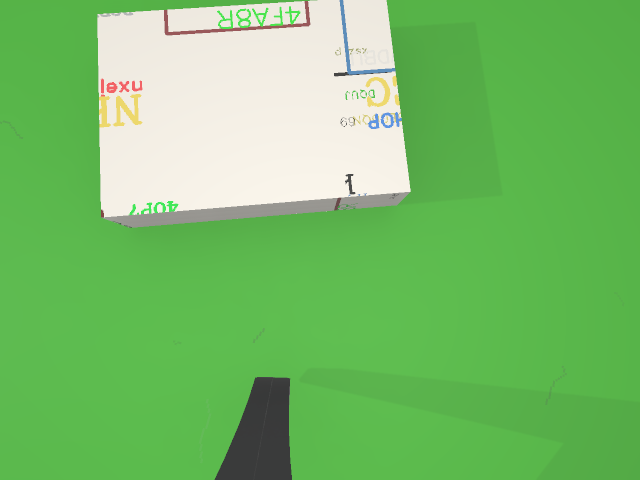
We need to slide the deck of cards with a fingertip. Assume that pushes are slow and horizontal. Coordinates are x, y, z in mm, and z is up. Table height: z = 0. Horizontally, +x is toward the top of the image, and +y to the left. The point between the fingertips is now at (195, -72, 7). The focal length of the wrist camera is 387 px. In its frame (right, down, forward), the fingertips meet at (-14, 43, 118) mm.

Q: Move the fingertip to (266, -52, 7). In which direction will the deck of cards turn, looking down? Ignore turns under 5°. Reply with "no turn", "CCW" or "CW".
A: CW

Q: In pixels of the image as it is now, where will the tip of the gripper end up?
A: (217, 157)

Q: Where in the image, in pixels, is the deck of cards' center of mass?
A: (254, 114)

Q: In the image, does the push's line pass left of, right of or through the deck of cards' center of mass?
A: Left of it
